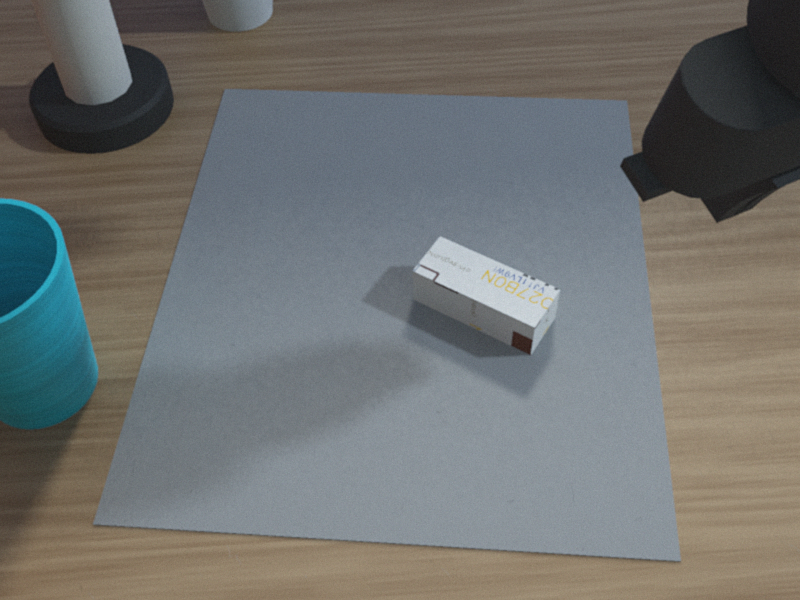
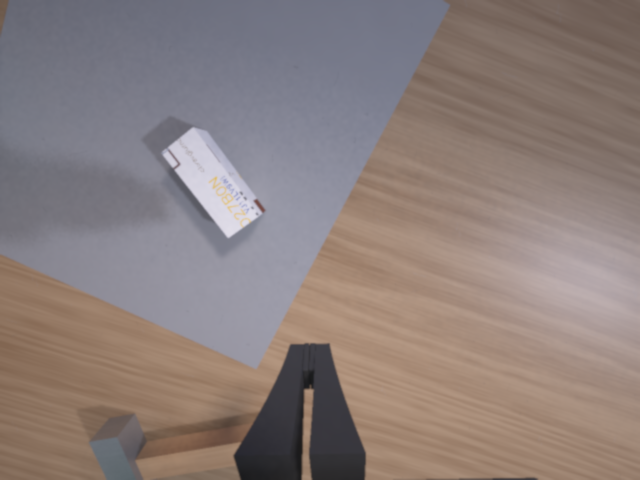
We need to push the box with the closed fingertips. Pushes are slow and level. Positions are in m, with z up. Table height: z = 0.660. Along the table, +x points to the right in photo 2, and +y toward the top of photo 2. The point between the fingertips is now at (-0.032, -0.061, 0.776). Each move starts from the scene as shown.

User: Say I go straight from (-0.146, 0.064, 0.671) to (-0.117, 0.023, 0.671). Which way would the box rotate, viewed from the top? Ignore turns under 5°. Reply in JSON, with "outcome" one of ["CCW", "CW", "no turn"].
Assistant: {"outcome": "no turn"}

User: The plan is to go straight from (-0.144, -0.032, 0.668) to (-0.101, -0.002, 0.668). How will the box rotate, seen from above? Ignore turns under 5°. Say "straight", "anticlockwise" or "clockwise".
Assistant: anticlockwise
